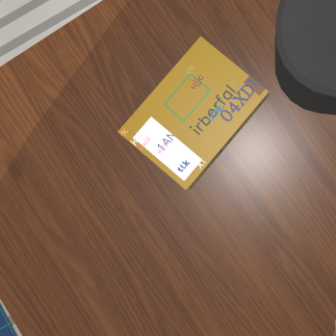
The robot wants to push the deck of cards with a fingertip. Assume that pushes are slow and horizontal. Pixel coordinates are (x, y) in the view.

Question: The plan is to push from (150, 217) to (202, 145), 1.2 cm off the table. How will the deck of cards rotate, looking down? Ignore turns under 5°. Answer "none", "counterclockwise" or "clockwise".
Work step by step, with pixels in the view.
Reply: In the view, it goes mostly up.
The center of mass is at (195, 113).
The push's line passes right of the center of mass.
Pushing up, right of the center of mass, turns it counterclockwise.
Answer: counterclockwise
